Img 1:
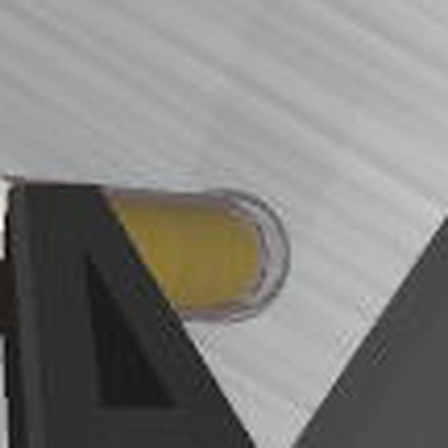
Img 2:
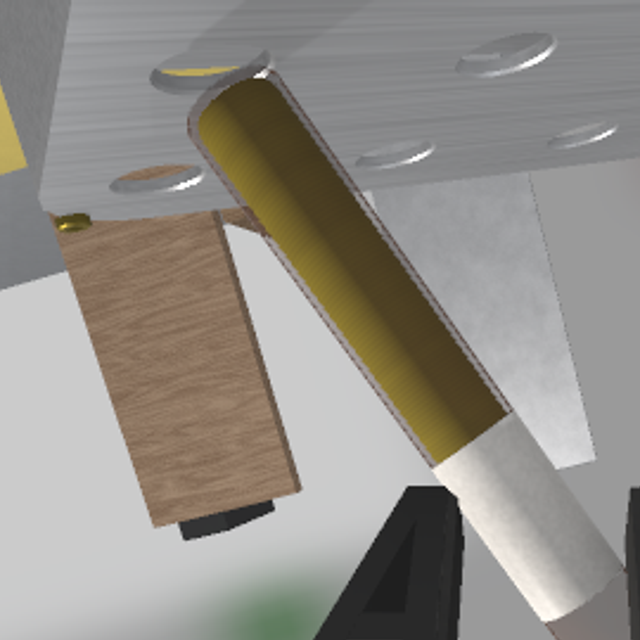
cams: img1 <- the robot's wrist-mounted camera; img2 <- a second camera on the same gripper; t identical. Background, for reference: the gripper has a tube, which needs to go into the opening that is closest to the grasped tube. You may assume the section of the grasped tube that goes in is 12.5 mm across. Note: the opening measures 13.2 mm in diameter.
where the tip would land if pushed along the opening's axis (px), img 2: (220, 69)
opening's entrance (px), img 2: (214, 71)
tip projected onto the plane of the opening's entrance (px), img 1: (213, 257)
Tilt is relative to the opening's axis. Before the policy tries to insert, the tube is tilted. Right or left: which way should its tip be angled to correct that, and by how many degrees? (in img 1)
Left, 21 degrees
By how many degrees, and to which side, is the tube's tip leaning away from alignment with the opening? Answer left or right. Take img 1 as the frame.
21 degrees, right
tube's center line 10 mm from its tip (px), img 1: (170, 257)
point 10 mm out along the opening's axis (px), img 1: (217, 257)
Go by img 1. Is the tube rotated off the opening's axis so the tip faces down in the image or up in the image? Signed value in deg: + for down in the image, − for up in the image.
1
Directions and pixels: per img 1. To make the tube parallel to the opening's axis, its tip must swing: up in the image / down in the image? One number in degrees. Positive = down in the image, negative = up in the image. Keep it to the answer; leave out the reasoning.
-1
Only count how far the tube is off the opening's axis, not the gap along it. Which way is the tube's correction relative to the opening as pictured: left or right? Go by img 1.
Right
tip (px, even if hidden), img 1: (212, 258)
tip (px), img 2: (229, 99)
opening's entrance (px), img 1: (220, 256)
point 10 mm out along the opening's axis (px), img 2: (240, 162)
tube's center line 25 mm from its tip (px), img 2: (362, 285)
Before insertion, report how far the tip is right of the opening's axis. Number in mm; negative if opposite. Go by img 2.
0.7
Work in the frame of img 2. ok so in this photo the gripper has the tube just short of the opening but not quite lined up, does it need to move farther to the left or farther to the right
farther to the left
